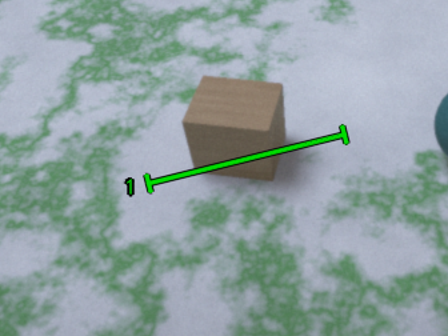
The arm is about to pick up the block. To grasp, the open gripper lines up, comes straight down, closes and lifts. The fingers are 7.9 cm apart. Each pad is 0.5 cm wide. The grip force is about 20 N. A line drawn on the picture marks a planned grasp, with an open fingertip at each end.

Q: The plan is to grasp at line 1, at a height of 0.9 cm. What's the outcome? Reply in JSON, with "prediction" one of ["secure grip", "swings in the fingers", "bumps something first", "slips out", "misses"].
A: {"prediction": "slips out"}
